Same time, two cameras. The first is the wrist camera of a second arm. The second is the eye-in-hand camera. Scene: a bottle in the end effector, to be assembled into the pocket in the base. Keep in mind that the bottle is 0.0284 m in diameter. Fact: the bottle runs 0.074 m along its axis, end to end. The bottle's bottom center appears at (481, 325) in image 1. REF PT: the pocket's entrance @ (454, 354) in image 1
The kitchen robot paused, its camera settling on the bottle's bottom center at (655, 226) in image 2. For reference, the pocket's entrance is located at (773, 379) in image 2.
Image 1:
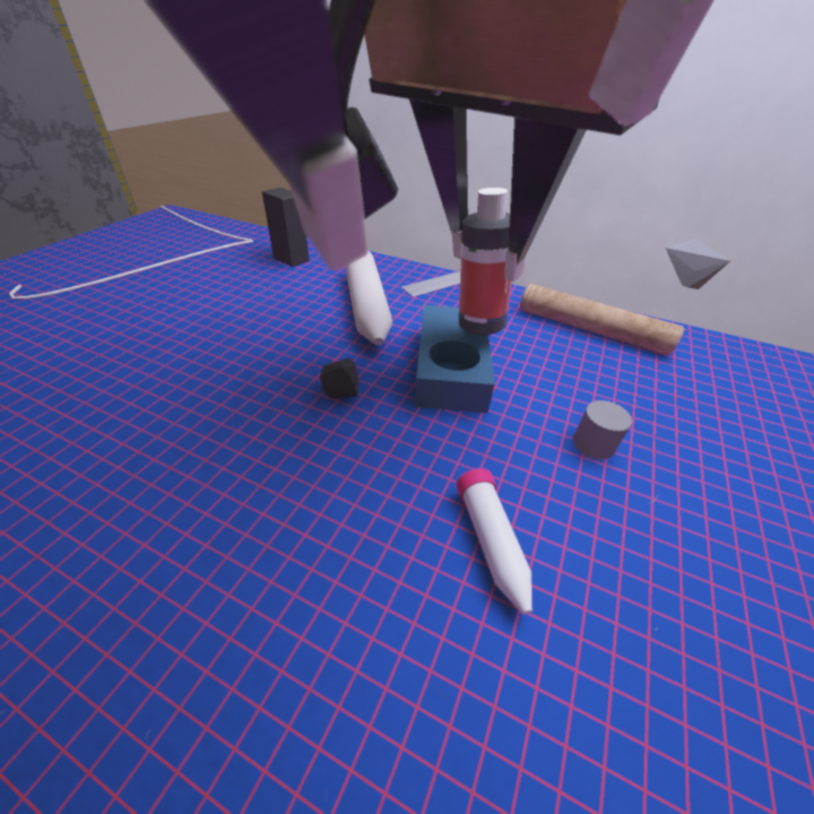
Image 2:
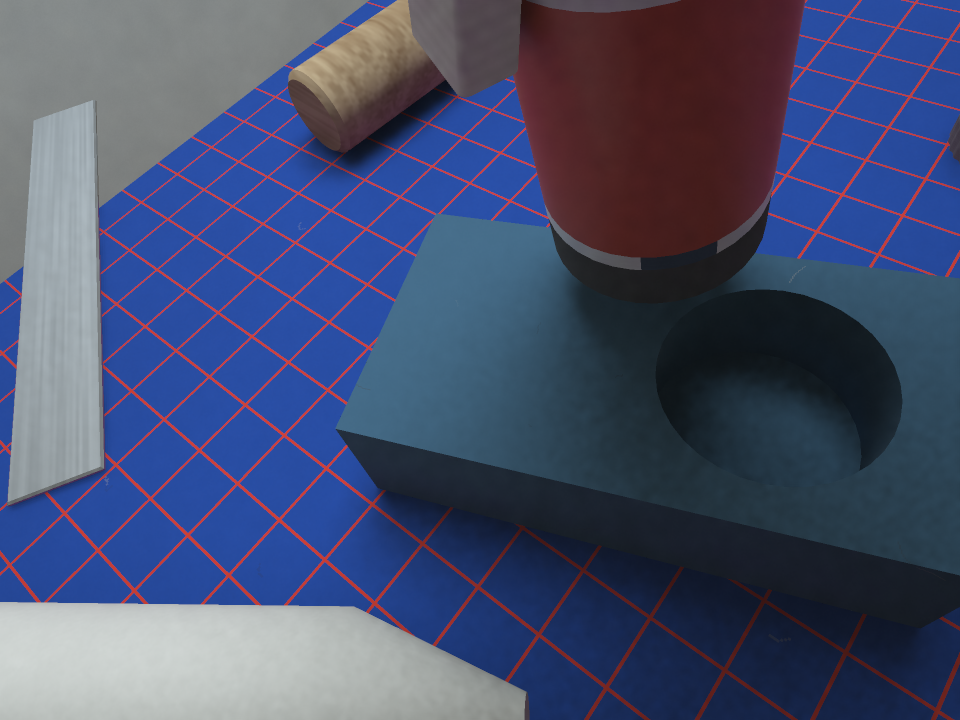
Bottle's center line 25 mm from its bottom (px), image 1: (485, 286)
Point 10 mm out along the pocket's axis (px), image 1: (456, 340)
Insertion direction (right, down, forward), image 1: [-0.03, 0.74, 0.68]
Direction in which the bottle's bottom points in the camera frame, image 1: [0.05, 0.79, 0.61]
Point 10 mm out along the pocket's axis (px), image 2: (791, 336)
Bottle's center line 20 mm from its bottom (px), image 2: (651, 113)
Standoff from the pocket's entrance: 9.7 mm
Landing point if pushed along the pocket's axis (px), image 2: (651, 271)
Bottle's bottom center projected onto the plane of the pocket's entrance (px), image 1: (479, 339)
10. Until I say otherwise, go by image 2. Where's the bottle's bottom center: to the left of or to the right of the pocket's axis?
Left
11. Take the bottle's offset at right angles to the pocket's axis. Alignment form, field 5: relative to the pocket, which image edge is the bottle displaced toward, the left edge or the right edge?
Left edge
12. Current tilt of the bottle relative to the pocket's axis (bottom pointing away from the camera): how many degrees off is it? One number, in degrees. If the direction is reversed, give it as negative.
5
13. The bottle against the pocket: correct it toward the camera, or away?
toward the camera
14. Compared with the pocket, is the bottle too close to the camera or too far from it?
Too far
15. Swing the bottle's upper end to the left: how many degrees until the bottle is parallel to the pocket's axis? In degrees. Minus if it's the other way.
-4
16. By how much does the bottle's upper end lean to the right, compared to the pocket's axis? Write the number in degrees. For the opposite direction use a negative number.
-4
